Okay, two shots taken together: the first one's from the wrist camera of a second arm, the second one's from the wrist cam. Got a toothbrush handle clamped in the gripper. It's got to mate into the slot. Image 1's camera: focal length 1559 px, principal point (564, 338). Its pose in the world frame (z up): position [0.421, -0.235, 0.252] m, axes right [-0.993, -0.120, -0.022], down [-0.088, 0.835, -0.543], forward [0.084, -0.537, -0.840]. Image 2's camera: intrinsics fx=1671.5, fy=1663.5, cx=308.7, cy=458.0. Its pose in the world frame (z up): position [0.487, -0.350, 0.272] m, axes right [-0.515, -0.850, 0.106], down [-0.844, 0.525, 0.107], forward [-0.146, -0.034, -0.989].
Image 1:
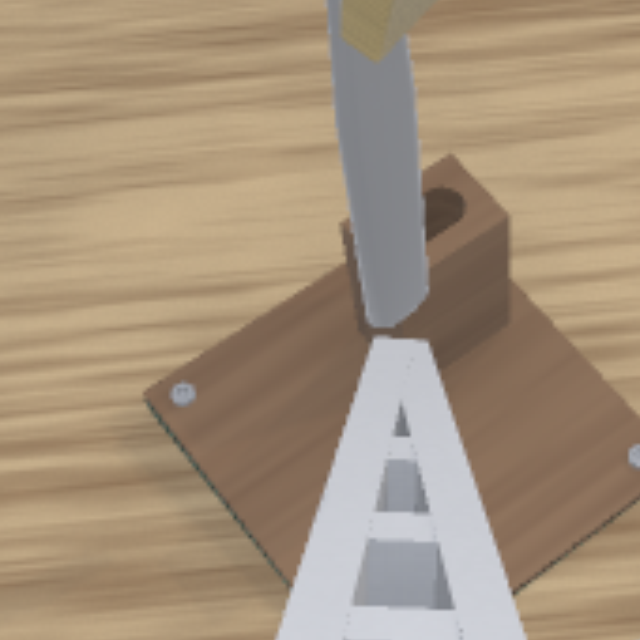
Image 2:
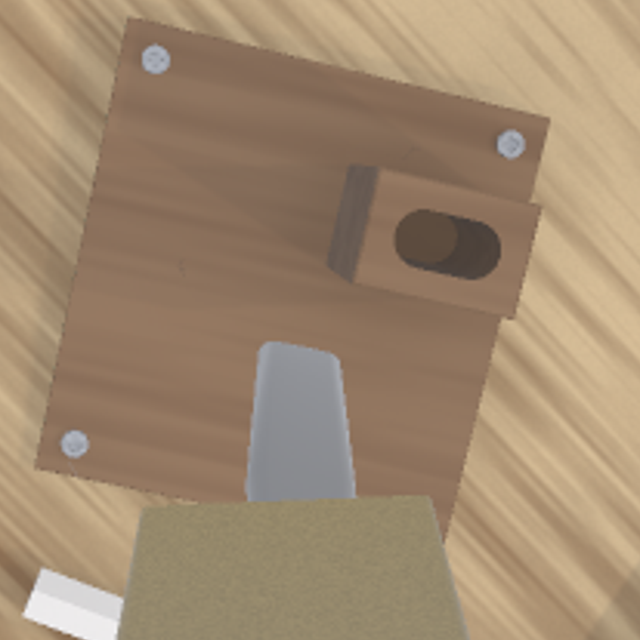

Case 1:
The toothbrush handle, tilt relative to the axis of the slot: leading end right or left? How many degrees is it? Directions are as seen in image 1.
left, 0.6°
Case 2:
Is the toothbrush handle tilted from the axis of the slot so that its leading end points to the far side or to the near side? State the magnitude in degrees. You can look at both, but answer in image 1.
far side, 7.1°
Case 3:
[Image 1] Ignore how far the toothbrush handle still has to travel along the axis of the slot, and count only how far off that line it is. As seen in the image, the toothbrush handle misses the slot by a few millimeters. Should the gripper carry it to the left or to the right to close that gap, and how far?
To the right, 5.8 mm
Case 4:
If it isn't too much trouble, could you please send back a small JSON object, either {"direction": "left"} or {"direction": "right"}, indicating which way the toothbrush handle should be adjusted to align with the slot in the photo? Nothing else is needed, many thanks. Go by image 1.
{"direction": "right"}
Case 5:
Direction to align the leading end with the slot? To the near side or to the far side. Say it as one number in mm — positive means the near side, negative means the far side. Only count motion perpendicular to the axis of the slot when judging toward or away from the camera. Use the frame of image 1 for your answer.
-24.8
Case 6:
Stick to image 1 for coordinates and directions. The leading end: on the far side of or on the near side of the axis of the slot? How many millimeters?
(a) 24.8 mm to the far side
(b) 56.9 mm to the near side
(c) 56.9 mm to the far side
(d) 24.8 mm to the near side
d
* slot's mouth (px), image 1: (424, 217)
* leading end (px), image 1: (398, 313)
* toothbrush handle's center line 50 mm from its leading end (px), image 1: (380, 154)
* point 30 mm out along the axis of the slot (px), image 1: (414, 107)
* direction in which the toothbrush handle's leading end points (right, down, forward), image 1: [-0.05, 0.38, 0.92]
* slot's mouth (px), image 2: (447, 244)
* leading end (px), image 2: (299, 354)
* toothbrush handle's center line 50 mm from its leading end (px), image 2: (300, 459)
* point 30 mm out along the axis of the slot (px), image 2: (490, 259)
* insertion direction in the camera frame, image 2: [-0.09, -0.18, 0.98]
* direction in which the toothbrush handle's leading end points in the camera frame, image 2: [-0.01, -0.28, 0.96]
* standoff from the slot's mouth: 11.4 mm
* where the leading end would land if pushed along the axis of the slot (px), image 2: (292, 344)
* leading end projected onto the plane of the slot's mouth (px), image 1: (403, 349)
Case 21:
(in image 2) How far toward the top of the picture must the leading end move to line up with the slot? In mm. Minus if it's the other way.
13.6
